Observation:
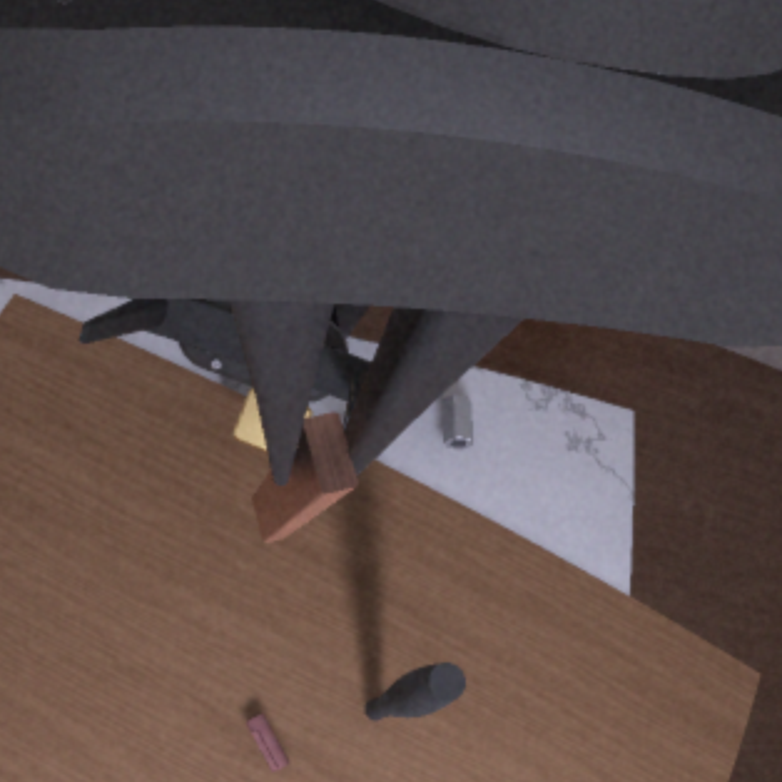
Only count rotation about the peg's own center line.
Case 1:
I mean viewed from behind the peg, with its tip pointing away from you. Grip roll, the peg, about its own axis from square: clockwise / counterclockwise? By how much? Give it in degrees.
Counterclockwise, 16°
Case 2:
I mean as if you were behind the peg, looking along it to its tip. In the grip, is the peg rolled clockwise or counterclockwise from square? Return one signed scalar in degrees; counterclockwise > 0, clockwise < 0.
16
